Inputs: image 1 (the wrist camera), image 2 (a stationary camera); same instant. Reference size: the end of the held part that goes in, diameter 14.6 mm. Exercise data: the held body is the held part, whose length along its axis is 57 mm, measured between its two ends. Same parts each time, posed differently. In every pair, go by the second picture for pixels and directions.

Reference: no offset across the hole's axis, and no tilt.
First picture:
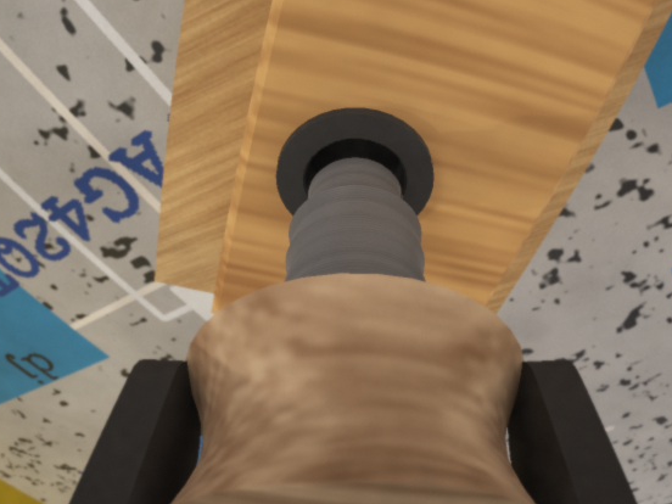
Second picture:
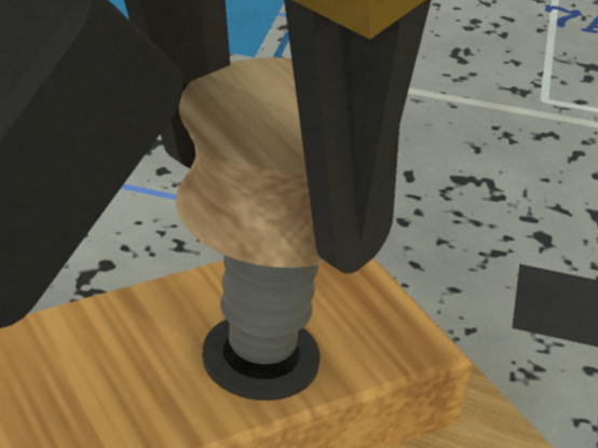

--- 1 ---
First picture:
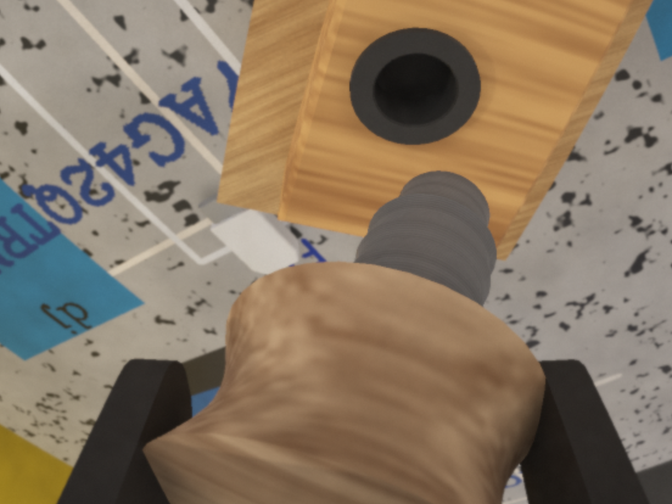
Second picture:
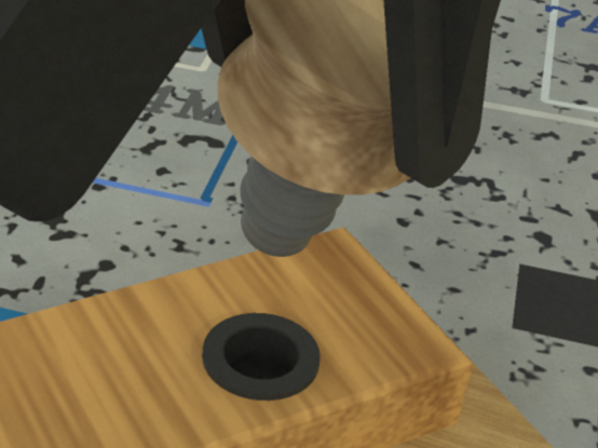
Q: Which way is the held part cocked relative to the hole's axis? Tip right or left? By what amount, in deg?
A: left, 11°
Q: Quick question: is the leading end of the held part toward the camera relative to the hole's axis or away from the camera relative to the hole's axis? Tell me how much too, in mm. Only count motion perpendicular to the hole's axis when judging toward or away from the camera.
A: away, 3.6 mm
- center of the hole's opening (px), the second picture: (261, 351)
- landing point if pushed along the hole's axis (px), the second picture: (263, 340)
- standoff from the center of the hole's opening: 30.8 mm

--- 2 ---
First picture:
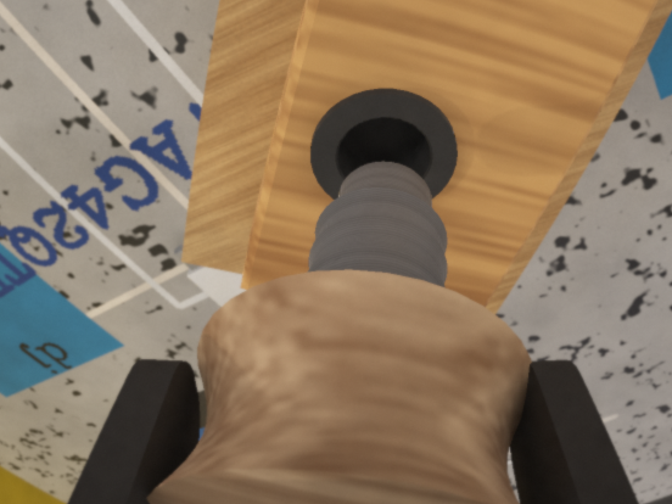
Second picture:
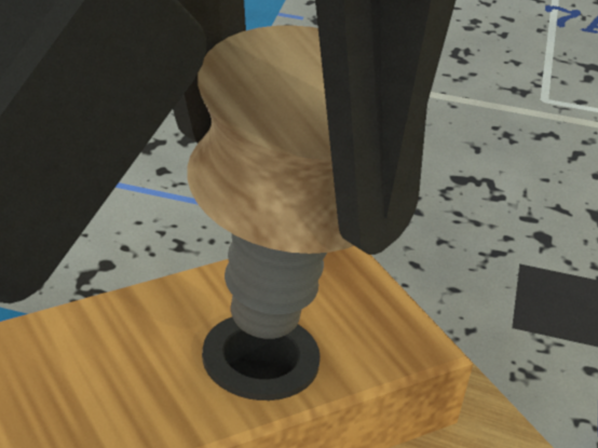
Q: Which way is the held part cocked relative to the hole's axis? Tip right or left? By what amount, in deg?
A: left, 4°
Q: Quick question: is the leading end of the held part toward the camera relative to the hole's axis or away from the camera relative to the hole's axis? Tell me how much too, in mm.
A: toward, 0.6 mm
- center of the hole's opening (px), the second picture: (261, 351)
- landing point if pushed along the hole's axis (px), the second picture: (260, 353)
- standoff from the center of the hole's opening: 11.5 mm

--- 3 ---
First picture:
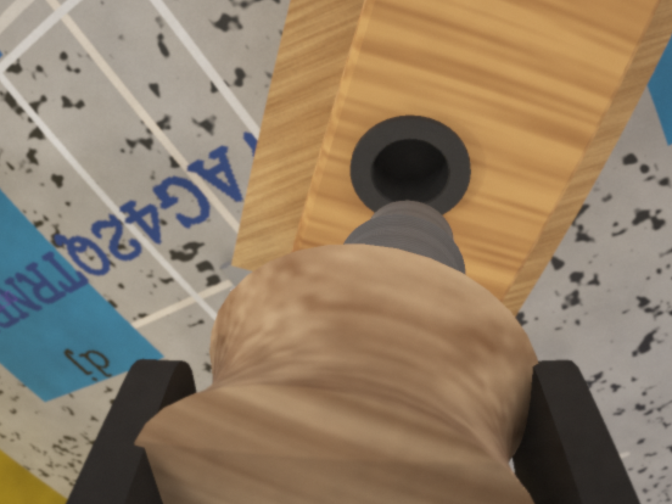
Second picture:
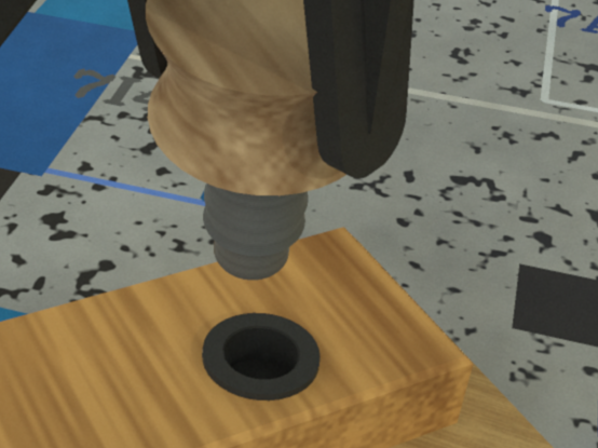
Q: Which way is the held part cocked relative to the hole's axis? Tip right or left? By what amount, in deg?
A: 0°
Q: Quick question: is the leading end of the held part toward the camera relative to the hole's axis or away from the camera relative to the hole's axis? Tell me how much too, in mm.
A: toward, 5.1 mm
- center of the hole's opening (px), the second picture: (261, 351)
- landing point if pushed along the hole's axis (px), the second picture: (240, 366)
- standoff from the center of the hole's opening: 30.8 mm
